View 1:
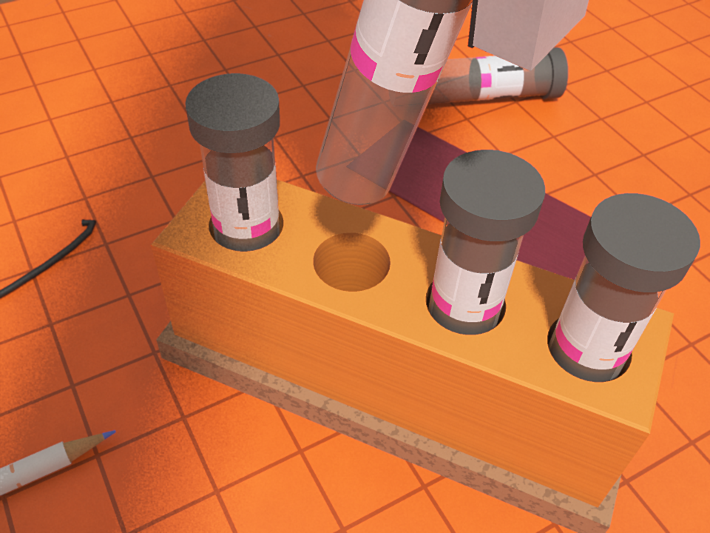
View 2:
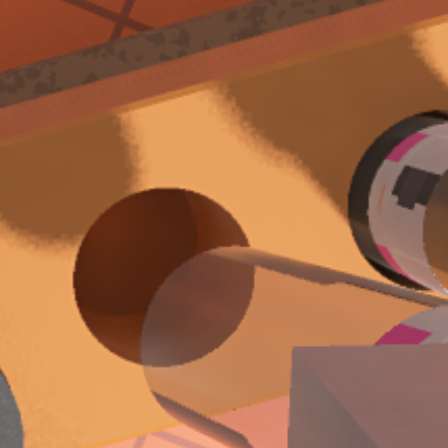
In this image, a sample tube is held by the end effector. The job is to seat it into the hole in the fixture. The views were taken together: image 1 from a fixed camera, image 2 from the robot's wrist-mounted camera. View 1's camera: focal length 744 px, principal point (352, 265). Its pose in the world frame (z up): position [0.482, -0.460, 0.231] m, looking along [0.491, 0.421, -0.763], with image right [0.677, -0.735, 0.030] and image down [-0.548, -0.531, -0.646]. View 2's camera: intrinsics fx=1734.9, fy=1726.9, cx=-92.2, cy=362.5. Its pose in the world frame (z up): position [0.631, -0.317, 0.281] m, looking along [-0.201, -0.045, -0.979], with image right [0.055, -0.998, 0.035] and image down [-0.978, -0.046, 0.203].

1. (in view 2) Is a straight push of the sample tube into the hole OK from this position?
Not yet. Swing the sample tube's tail end 14° left, pivoting on its leading end. Move the sample tube 1.1 mm up in the image. Then push it straight in.

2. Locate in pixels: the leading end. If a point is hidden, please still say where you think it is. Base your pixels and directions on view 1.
(353, 175)

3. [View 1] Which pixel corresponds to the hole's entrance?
(351, 261)

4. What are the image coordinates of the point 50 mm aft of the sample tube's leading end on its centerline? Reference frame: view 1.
(404, 35)

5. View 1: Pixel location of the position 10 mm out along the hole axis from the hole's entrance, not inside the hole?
(352, 239)

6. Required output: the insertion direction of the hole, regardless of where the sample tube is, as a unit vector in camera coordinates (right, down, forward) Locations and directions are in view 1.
[-0.03, 0.65, 0.76]

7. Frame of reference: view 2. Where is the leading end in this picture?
(224, 339)

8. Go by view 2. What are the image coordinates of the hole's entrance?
(164, 278)

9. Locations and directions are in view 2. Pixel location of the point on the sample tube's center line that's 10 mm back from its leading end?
(266, 355)

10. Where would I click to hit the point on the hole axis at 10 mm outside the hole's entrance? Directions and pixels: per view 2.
(178, 290)

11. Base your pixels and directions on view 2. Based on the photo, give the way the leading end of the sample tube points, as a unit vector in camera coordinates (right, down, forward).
[-0.28, -0.19, 0.94]

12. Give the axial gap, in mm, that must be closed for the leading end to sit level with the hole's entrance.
37.3 mm

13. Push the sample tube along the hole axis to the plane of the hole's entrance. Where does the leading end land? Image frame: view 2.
(164, 286)

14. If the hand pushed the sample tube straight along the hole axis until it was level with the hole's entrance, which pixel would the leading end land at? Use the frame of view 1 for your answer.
(349, 263)

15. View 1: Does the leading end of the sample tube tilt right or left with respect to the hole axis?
Left

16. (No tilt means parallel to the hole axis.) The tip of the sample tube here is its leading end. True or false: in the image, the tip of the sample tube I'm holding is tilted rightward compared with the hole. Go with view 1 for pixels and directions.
False
